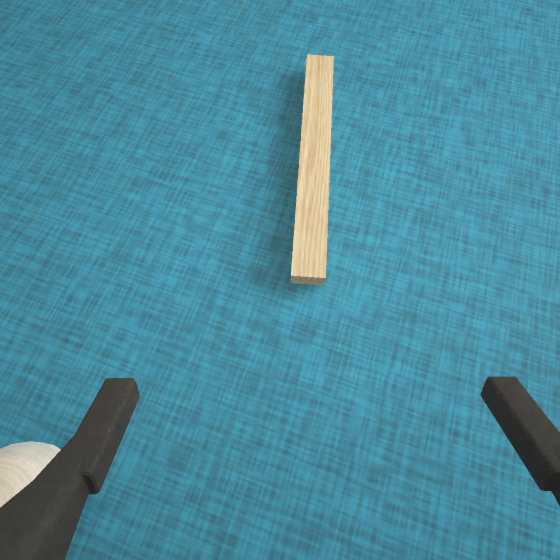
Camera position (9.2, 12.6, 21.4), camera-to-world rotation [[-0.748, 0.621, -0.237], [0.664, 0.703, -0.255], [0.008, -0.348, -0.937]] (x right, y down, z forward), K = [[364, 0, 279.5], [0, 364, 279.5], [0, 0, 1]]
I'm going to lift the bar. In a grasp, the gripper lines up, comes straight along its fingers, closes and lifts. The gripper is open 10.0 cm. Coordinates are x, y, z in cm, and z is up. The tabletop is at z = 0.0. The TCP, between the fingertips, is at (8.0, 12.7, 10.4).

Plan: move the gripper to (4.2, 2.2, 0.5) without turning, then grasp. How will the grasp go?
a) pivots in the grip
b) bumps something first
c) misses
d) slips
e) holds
b

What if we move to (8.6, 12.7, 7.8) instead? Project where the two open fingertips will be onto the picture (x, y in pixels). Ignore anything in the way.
(149, 405) and (432, 404)

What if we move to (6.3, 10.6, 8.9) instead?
(159, 313) and (441, 312)
